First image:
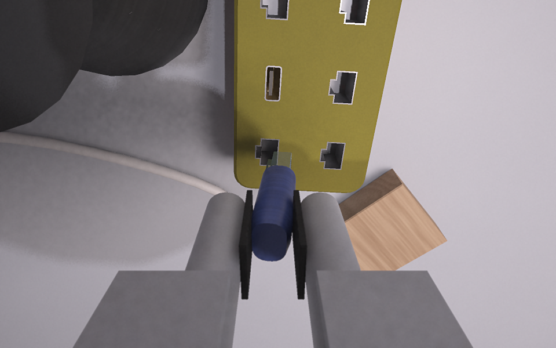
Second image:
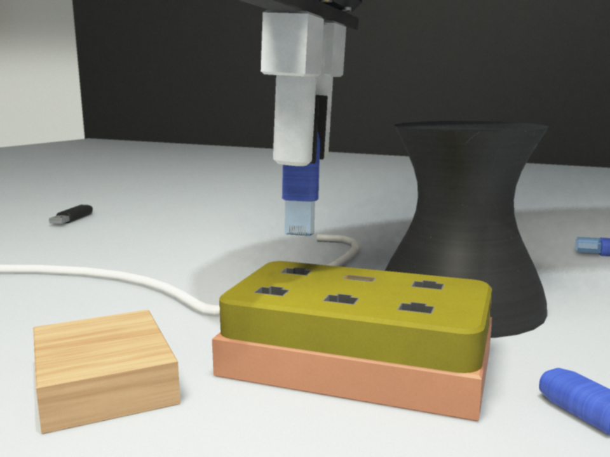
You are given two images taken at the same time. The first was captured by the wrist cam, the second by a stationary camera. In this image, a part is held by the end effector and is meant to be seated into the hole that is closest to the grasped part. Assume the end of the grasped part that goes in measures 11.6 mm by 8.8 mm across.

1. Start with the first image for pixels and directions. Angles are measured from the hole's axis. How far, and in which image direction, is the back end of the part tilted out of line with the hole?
6° to the left
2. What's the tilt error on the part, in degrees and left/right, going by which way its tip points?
6° right
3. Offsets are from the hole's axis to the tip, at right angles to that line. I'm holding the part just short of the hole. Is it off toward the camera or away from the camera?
It's off toward the camera.
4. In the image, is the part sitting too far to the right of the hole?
Yes
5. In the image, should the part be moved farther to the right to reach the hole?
No
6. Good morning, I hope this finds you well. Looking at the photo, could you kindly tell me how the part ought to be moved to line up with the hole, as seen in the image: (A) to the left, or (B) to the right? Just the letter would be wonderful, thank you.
A
